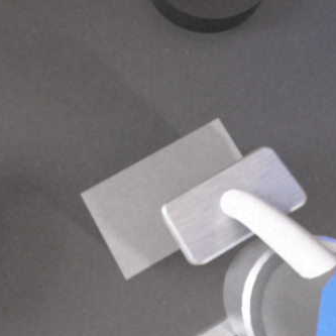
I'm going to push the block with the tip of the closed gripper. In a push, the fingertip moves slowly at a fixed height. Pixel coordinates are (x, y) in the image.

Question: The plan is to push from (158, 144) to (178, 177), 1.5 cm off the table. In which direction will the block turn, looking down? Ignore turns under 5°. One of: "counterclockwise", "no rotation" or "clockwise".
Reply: clockwise
